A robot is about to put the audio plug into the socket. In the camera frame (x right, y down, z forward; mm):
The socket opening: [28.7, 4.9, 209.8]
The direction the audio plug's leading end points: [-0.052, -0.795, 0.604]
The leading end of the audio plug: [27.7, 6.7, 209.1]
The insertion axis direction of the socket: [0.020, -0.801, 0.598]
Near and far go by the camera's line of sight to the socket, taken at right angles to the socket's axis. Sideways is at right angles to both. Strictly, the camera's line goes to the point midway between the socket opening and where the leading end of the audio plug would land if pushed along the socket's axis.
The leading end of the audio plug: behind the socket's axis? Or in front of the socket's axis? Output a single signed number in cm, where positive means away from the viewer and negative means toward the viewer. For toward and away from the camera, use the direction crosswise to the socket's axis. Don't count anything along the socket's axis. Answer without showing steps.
0.03
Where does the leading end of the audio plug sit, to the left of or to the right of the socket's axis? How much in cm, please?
0.11 cm left
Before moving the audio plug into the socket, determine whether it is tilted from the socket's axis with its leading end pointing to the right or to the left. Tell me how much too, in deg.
4 degrees left
